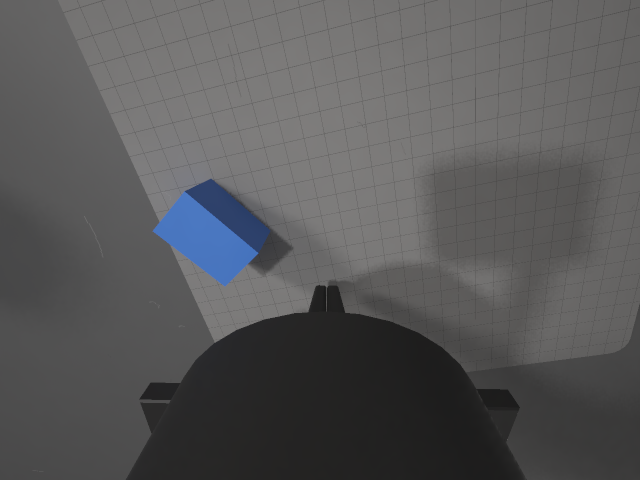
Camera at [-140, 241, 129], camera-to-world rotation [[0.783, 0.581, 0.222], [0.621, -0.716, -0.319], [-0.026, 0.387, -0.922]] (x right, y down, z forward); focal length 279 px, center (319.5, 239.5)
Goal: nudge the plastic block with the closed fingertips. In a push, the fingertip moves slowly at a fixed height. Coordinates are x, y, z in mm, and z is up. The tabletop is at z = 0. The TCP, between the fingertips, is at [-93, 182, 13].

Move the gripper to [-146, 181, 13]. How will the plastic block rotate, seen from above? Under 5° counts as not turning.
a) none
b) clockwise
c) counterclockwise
c

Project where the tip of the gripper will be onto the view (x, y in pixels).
[233, 228]

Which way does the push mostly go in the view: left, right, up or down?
left

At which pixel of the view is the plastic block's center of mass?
[217, 230]

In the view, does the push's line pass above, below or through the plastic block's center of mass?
Above it

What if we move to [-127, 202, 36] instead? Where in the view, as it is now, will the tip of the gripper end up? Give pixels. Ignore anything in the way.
[289, 239]

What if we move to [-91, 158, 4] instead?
[301, 312]
